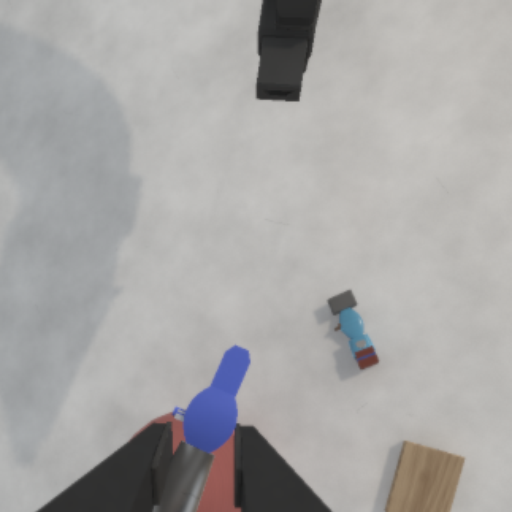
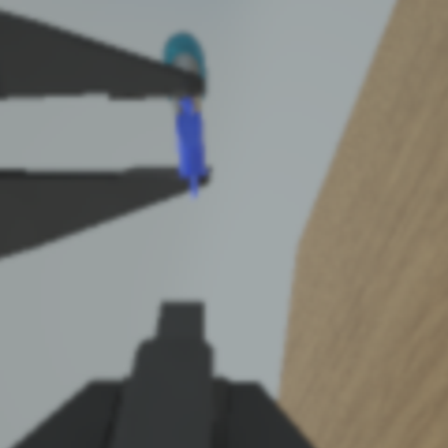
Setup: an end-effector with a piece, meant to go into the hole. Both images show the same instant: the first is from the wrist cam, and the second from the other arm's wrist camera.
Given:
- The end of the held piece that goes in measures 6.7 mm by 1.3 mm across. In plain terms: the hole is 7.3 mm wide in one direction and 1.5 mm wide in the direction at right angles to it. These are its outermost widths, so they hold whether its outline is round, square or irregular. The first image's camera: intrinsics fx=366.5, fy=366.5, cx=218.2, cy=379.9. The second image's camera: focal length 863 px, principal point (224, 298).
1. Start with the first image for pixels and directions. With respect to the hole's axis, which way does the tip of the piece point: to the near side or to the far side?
far side
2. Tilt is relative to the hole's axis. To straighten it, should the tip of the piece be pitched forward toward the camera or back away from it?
The tip should be pitched forward toward the camera.
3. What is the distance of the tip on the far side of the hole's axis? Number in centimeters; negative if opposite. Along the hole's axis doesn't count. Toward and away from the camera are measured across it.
-0.1
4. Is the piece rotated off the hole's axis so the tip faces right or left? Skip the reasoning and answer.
right
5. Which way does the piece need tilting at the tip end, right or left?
Left
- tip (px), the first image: (241, 347)
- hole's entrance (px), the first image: (277, 93)
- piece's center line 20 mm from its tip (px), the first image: (209, 422)
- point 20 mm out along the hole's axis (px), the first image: (267, 167)
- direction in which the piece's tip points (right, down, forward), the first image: [0.40, -0.91, 0.11]
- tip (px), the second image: (195, 191)
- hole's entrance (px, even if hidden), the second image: (183, 344)
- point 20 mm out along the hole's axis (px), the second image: (190, 282)
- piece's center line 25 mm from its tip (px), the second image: (189, 130)
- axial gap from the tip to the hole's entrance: 6.7 cm
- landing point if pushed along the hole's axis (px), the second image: (172, 344)
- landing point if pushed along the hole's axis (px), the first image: (278, 89)
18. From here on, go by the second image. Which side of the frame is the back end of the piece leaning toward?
Left
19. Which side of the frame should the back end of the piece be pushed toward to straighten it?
Right
